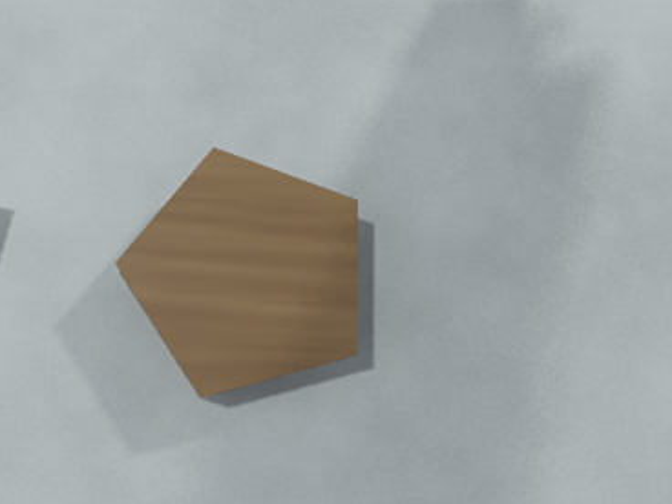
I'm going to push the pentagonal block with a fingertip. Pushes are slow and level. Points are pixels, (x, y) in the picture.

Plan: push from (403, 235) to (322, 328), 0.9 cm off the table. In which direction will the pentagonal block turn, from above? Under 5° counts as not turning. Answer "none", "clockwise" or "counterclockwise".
clockwise
